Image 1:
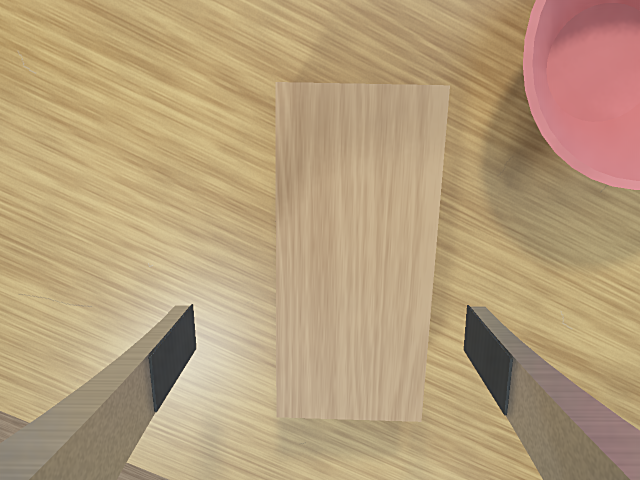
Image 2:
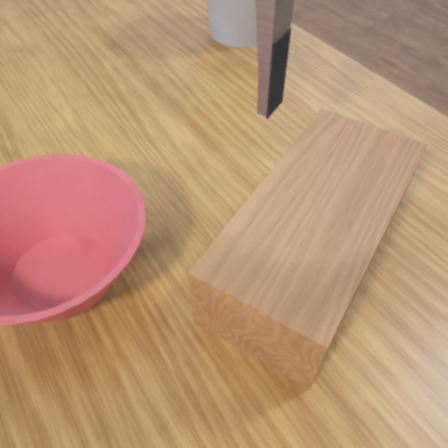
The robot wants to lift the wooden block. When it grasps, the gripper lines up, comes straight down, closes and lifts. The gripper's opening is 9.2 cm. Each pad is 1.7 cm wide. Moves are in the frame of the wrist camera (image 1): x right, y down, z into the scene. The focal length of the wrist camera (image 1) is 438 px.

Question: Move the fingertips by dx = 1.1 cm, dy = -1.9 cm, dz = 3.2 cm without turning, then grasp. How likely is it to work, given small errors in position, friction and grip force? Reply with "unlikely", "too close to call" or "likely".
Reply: likely

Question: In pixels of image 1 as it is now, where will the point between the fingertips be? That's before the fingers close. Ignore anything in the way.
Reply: [355, 265]

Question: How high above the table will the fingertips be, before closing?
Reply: 4.2 cm

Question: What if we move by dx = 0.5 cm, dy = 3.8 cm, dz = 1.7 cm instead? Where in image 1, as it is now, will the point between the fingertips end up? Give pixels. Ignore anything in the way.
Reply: [342, 417]

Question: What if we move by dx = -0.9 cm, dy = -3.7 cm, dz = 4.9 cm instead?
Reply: [306, 222]

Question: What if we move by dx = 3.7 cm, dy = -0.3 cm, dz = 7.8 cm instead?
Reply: [398, 291]
